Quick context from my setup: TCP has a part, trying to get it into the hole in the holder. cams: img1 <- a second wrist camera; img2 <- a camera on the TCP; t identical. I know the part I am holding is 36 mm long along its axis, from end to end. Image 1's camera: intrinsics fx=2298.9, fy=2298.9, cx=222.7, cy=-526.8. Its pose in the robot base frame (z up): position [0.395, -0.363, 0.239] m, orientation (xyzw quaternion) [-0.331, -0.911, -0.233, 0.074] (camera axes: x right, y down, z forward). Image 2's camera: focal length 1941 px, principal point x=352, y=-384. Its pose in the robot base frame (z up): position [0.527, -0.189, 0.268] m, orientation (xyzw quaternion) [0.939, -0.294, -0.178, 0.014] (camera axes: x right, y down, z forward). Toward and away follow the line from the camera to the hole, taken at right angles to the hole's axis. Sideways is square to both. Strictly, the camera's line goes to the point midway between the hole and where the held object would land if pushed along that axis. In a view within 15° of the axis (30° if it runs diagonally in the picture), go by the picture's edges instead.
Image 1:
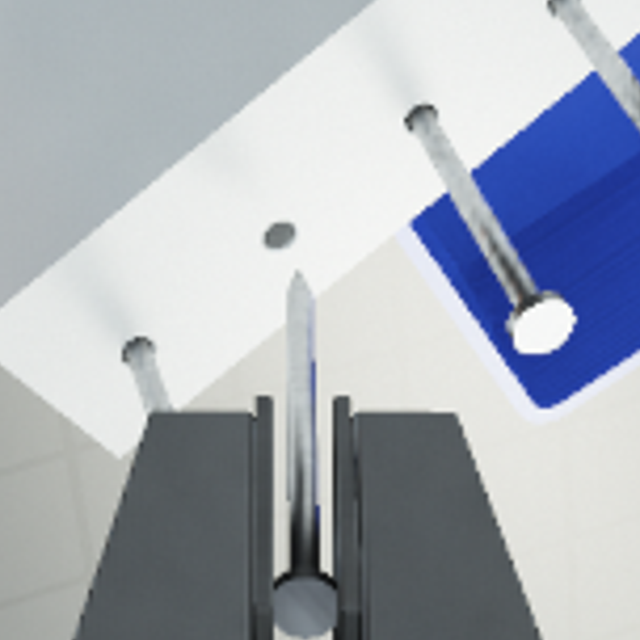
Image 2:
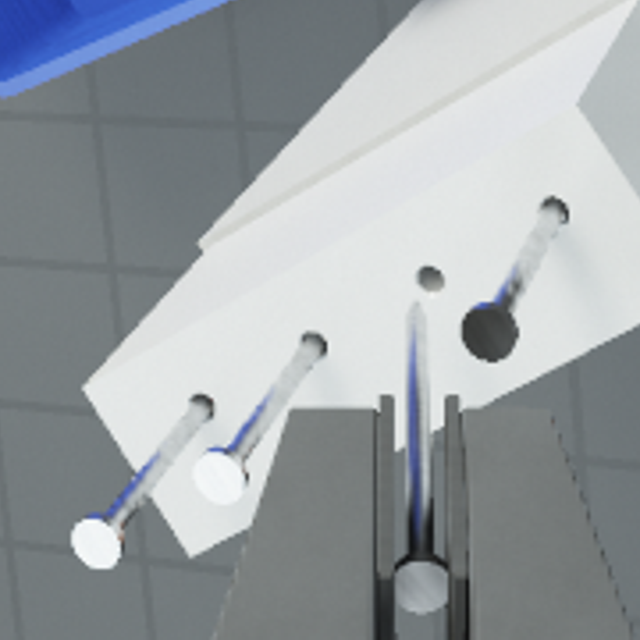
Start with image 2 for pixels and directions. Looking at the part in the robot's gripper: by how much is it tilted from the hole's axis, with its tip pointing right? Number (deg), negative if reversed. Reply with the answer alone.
-19
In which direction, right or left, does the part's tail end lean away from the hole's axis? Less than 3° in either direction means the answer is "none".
right
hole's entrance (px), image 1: x=279, y=236
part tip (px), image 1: x=298, y=270
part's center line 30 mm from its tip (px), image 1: x=303, y=542
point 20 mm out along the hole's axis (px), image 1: x=365, y=419
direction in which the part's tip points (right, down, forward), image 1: [0.02, -0.27, 0.96]
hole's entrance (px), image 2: x=430, y=281
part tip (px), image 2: x=415, y=299
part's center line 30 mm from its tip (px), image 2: x=420, y=530
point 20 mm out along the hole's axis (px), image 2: x=363, y=386
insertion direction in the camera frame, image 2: [0.33, -0.13, 0.94]
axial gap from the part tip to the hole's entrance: 0.40 cm
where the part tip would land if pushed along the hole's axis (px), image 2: x=428, y=280
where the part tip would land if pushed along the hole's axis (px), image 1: x=282, y=236
